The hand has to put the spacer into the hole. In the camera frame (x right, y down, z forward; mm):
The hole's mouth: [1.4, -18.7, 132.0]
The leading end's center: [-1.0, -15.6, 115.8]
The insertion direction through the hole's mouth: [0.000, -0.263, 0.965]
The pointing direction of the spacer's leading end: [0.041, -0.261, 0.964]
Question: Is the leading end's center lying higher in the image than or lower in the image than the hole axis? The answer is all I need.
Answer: Higher

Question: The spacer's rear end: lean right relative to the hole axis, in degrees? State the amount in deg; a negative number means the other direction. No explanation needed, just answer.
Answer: -2.4

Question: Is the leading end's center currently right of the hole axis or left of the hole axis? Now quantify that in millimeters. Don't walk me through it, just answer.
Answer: Left, 2.4 mm
